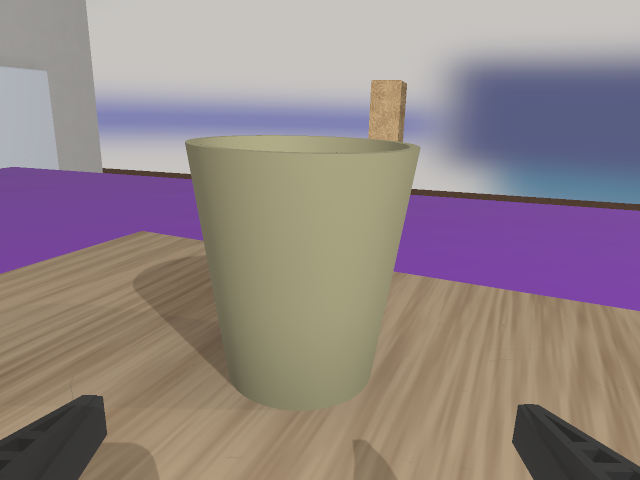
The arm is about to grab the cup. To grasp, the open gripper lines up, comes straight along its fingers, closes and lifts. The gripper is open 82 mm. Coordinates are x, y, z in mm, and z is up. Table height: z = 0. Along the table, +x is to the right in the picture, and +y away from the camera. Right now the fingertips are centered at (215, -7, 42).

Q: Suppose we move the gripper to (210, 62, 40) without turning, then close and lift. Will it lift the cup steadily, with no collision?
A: No.

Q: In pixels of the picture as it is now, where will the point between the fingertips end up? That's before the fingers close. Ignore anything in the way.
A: (301, 295)
